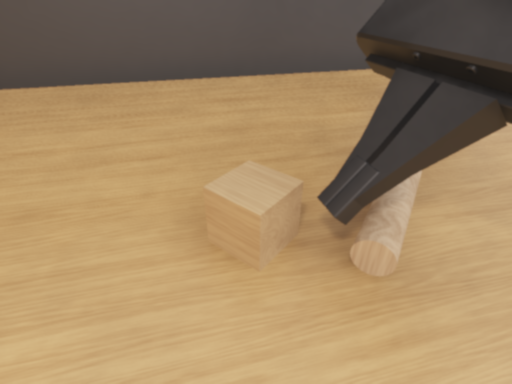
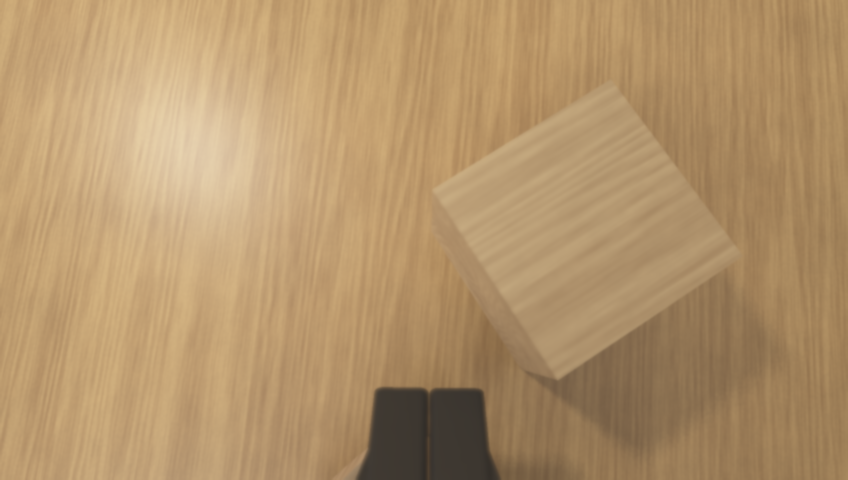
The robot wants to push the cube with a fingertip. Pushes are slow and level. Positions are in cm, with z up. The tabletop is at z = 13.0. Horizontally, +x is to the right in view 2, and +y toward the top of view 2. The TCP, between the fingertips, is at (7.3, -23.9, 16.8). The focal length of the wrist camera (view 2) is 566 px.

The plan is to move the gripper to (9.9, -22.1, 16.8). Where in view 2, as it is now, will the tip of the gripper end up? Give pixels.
(552, 317)

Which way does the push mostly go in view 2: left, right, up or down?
right

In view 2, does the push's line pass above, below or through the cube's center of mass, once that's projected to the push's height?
Below it

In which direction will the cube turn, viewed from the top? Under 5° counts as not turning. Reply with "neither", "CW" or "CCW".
CCW

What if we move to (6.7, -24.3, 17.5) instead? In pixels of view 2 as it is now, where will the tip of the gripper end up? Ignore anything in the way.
(396, 435)
